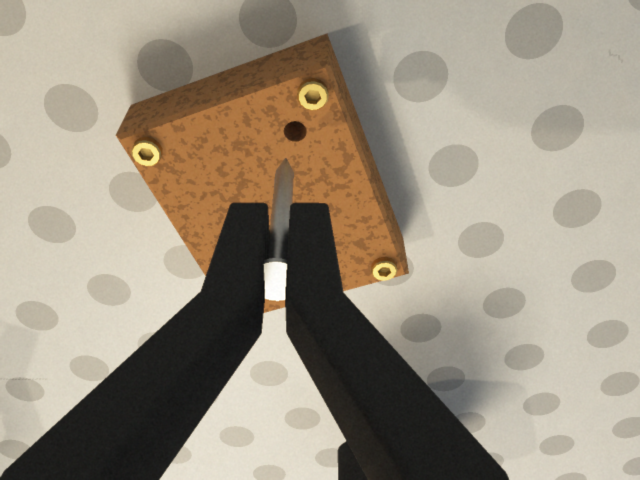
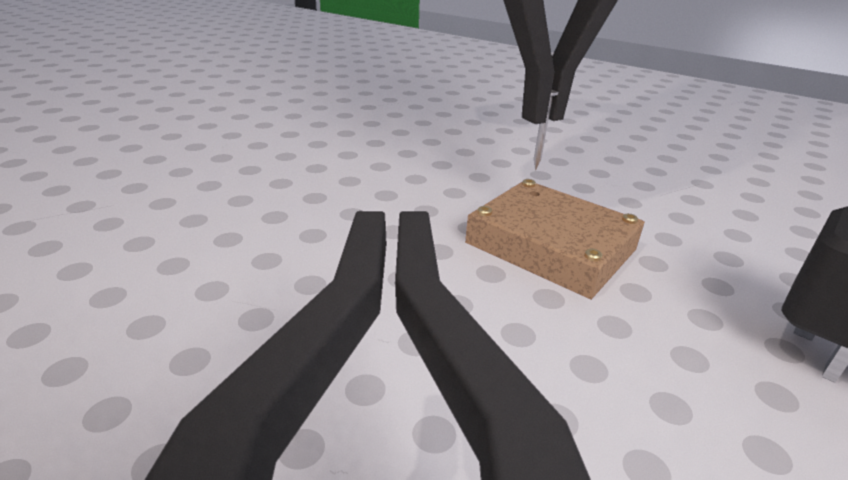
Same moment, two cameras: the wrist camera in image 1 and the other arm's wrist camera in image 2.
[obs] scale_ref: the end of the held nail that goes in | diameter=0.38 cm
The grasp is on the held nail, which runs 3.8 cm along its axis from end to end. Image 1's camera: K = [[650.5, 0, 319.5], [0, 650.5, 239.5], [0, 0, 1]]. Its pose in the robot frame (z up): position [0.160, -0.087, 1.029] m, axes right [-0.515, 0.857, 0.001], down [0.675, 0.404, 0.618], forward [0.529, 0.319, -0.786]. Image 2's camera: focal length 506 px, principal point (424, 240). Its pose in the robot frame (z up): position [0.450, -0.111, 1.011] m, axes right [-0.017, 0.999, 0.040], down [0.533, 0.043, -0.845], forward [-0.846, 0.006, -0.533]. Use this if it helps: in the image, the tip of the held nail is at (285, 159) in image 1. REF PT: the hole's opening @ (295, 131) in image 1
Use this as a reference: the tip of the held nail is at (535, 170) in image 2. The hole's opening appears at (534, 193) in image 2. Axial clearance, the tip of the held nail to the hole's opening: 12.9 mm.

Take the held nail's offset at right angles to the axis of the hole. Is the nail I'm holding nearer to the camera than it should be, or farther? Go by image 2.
It's nearer than it should be.
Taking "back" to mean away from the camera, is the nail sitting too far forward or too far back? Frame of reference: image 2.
too far forward
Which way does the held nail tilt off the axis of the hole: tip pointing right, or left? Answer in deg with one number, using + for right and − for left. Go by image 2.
0
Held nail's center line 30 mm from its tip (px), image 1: (278, 249)
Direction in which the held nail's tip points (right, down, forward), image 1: [0.00, -0.62, 0.79]
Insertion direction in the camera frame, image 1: [0.00, -0.62, 0.79]
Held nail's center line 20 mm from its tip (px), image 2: (542, 130)
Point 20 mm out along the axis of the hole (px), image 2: (541, 156)
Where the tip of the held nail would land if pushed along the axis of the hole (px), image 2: (531, 194)
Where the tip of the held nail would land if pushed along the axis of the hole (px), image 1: (288, 129)
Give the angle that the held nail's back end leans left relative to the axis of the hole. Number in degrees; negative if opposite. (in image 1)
0
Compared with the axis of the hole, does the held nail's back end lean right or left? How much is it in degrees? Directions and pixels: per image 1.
0°
